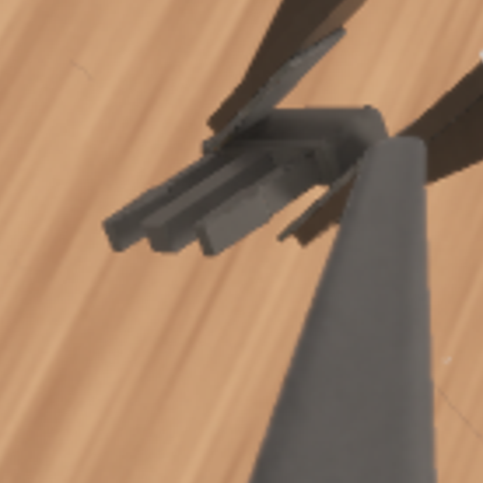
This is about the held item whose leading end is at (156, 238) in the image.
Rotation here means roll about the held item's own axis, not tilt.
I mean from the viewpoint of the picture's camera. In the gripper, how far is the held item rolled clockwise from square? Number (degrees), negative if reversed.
29
